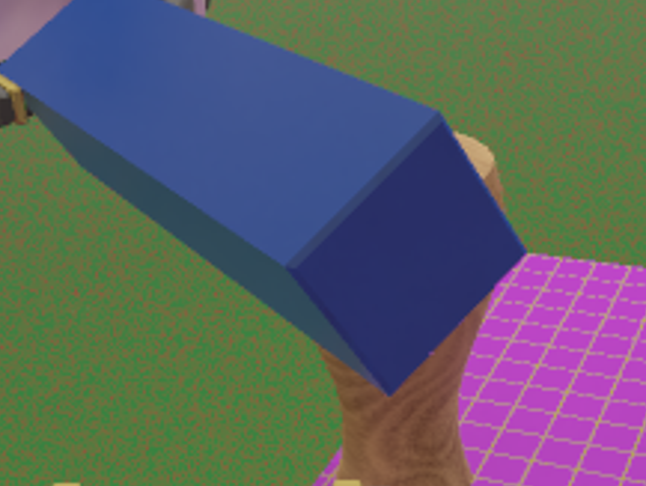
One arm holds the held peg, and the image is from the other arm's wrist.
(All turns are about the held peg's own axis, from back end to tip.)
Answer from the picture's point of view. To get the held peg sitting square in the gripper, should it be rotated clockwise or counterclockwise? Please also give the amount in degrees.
clockwise, 30°
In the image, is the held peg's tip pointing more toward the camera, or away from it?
toward
